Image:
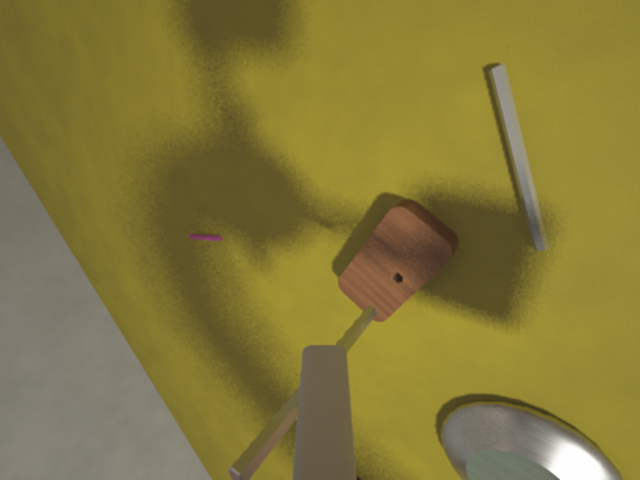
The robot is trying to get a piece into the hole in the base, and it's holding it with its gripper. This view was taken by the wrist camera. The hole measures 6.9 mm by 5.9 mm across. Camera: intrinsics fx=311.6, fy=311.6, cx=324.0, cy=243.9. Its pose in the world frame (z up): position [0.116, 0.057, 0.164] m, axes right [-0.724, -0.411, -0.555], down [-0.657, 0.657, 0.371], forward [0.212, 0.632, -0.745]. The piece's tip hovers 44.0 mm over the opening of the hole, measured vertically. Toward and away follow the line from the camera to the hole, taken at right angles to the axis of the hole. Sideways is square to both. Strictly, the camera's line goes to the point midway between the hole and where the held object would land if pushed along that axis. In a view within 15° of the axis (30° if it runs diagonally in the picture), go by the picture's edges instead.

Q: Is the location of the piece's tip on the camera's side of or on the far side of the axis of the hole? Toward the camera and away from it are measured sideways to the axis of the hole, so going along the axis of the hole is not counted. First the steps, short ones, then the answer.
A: Leading end at [371, 310], hole at [397, 278]
Gap along the axis ≈ 44.0 mm
Pushed straight in, it lands at [406, 268]
Its miss has a component of 13.2 px towards the camera
Scale that way ≈ 1.46 px/mm
Offset = 13.2 / 1.46 = 9.0 mm
Answer: Camera's side
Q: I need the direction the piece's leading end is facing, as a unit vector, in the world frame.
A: [0.00, 0.07, -1.00]
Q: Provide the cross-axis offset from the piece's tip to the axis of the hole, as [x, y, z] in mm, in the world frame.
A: [0.3, 9.1, 0.0]
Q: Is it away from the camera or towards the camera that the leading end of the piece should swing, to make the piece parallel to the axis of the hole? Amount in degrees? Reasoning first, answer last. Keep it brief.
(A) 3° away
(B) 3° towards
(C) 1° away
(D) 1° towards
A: If it were straight, the piece would be seen about 43° from end-on
It's seen about 40° from end-on
Its back end leans 43 - 40 = 3° towards the camera, so its leading end points away from the camera
Answer: B
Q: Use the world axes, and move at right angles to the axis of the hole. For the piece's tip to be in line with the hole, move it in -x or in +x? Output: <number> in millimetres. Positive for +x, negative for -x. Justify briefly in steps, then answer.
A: Move right ≈ -0.8 mm, along [-1.00, -0.05, 0.00]
Move away from the camera ≈ 9.1 mm, along [-0.05, 1.00, 0.00]
x: -0.8 × -1.0 + 9.1 × -0.05 = 0.3 mm
Answer: 0.3
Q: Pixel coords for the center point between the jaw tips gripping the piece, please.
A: [324, 365]
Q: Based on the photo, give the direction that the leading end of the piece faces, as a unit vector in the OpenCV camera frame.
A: [0.52, -0.33, 0.79]
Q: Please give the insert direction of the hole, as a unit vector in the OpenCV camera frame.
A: [0.55, -0.37, 0.75]
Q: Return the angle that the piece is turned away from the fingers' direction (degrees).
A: 32°
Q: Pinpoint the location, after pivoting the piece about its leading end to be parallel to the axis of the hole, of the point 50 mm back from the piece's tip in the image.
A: [304, 390]
